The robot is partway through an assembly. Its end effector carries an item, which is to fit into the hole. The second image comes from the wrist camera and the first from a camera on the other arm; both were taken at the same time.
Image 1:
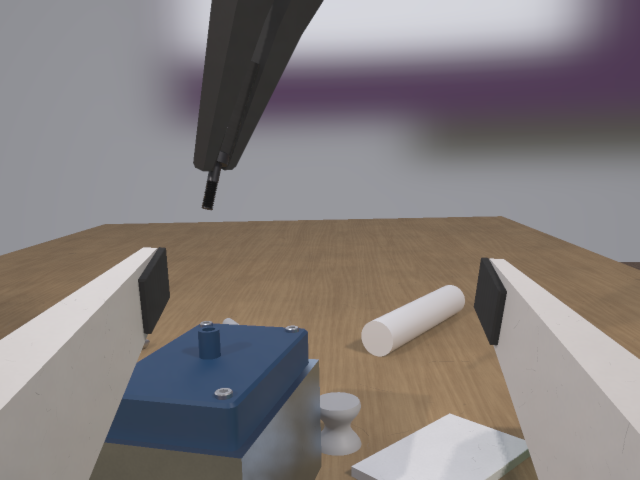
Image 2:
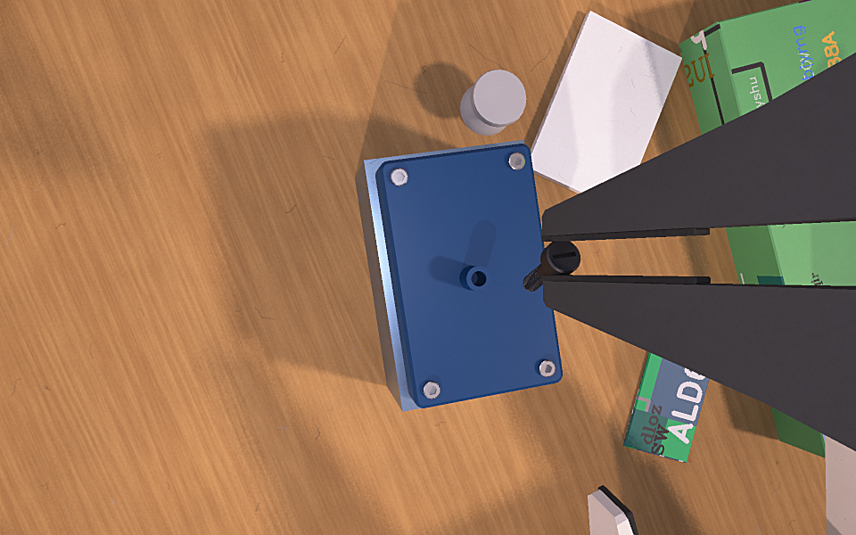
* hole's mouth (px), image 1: [208, 329]
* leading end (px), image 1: [207, 208]
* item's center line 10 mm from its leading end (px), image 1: [212, 180]
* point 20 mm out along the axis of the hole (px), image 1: [205, 272]
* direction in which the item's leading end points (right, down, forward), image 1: [-0.17, 0.98, -0.14]
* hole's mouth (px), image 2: [478, 278]
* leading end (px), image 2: [530, 283]
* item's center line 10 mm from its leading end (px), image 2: [546, 270]
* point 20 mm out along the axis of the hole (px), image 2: [497, 280]
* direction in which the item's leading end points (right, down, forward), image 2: [-0.22, 0.32, 0.92]
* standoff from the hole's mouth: 41.7 mm
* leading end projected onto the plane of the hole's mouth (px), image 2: [485, 279]
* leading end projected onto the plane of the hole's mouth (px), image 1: [213, 330]
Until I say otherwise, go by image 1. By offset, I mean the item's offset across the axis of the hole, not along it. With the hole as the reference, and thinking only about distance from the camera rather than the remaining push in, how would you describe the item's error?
Closer to the camera than the target
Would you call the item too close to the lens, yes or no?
Yes
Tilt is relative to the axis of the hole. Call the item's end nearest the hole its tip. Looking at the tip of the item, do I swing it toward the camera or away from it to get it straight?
Away
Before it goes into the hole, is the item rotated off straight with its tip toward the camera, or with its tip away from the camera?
It's rotated with its tip toward the camera.
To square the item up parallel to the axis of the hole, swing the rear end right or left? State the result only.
left
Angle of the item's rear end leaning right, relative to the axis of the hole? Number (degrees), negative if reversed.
14
